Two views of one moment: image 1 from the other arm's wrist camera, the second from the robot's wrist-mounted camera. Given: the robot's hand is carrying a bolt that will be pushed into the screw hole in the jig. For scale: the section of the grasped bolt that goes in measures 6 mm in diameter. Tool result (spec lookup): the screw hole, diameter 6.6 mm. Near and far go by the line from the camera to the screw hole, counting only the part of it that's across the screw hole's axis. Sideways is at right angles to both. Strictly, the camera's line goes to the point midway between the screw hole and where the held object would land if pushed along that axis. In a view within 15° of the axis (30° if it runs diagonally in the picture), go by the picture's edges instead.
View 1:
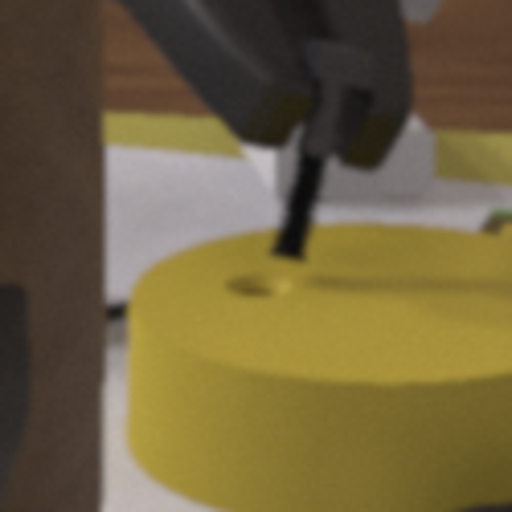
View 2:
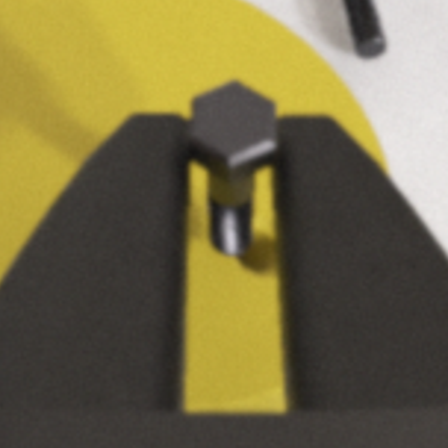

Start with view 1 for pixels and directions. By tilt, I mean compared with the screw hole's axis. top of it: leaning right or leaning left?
right

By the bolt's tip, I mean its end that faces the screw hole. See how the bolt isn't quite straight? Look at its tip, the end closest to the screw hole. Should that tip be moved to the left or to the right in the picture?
Right

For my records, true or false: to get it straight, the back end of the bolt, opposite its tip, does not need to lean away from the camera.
True

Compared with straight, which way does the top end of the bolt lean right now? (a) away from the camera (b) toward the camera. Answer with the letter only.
a

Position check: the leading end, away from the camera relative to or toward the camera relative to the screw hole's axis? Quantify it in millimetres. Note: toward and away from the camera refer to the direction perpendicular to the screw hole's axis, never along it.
3.1 mm away

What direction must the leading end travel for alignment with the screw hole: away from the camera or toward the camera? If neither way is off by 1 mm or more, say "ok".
toward

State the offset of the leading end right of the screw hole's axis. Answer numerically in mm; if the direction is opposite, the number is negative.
4.0

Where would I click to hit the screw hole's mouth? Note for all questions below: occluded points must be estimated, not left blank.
(257, 285)

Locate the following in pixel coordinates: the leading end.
(287, 258)

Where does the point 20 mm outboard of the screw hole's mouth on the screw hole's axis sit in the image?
(263, 151)

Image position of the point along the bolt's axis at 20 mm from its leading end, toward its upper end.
(321, 124)

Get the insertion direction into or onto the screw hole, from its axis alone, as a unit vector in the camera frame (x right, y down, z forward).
[-0.07, 0.99, 0.14]

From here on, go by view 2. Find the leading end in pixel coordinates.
(230, 236)

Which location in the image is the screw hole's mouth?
(259, 245)

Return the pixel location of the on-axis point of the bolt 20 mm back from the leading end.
(231, 167)

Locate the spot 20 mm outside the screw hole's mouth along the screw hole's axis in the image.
(312, 166)

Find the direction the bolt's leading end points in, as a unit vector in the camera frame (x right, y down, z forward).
[-0.09, 0.61, 0.79]

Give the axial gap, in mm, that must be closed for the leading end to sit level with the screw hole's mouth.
3.0 mm

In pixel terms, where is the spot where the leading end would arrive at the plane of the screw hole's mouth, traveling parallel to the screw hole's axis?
(223, 247)

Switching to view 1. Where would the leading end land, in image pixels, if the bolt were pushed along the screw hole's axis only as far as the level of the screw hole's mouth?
(286, 278)
